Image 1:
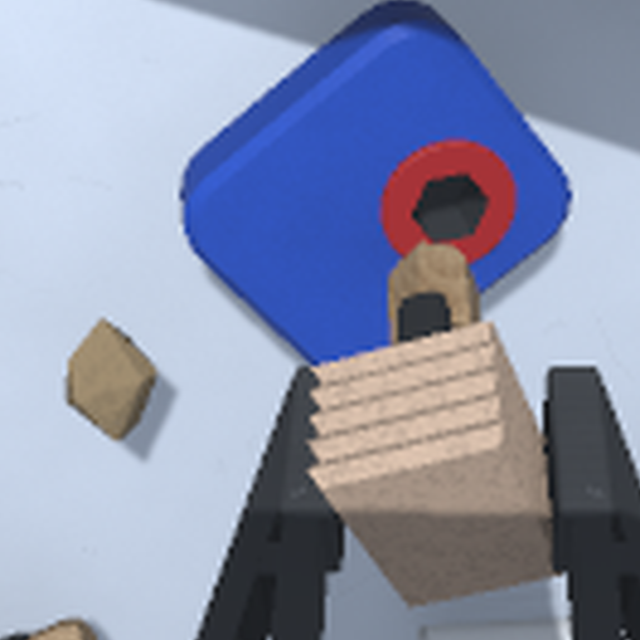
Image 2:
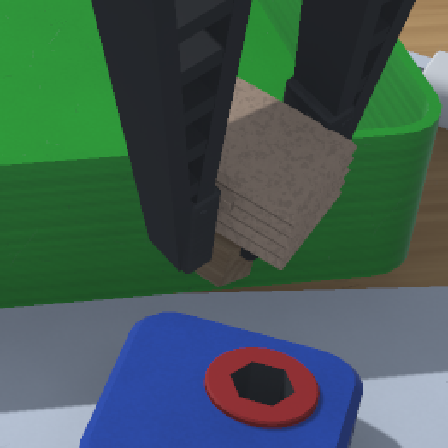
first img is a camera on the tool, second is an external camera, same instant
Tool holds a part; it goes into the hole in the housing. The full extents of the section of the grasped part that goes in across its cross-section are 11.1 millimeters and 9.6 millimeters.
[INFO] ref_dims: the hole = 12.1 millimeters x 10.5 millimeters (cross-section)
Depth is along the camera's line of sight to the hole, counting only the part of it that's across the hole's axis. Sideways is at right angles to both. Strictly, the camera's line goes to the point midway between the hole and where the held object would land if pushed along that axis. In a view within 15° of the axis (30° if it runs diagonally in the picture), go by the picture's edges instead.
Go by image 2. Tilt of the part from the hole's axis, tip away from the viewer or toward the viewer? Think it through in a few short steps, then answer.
If it were straight, the part would be seen about 52° from end-on
It's seen about 33° from end-on
Its tail end leans 52 - 33 = 19° toward the viewer, so its tip points away from the viewer
Final answer: away

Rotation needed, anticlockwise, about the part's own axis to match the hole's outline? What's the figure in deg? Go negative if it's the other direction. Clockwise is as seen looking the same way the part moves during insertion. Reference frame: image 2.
16

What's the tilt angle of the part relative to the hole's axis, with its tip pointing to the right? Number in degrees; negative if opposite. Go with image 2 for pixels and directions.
-3
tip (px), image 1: (432, 265)
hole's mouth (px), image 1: (450, 208)
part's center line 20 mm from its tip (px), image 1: (440, 393)
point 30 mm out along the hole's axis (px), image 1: (511, 313)
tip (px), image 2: (219, 266)
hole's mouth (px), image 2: (262, 383)
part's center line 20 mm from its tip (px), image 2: (236, 202)
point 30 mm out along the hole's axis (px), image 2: (286, 255)
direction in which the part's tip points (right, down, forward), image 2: [0.02, 0.57, 0.82]
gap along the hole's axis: 26.9 mm
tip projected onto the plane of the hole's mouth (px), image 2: (200, 380)
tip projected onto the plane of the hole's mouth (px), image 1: (387, 175)
